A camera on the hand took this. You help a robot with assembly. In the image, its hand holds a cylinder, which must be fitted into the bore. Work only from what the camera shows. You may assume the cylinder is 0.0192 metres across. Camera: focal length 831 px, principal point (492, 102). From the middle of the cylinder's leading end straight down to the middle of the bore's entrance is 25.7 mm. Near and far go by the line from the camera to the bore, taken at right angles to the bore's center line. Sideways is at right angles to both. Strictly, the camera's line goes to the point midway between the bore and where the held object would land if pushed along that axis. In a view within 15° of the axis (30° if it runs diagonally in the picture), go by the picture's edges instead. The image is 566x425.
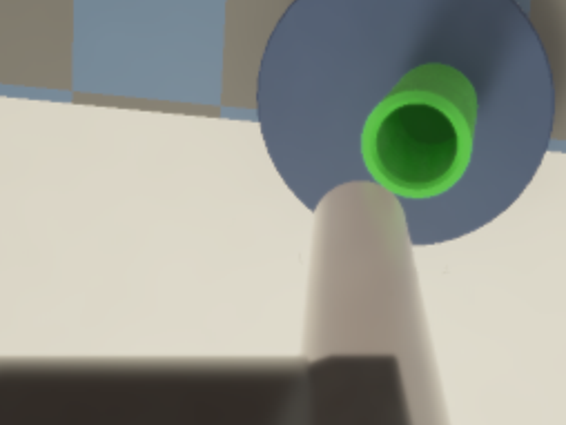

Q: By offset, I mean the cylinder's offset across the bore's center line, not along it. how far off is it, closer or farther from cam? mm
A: farther, 14.7 mm

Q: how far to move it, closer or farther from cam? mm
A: closer, 14.7 mm

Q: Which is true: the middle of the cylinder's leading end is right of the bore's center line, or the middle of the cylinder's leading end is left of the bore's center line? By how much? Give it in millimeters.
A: 3.2 mm left

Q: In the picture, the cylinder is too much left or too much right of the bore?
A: Too much left

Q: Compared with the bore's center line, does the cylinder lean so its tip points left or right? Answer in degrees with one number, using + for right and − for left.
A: -10

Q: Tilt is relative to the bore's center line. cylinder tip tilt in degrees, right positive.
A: -10

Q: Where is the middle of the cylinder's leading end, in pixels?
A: (359, 225)

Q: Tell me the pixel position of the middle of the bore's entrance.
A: (416, 144)

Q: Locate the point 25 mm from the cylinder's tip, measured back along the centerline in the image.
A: (361, 272)

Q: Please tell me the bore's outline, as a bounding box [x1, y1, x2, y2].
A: [375, 103, 457, 184]

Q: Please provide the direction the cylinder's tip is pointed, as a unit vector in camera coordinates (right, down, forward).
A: [-0.17, -0.19, 0.97]

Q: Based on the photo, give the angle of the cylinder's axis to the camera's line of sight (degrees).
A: 19

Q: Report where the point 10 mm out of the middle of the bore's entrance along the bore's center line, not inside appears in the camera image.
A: (412, 154)

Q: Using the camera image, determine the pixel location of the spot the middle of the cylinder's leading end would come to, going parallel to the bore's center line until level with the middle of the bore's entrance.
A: (377, 192)
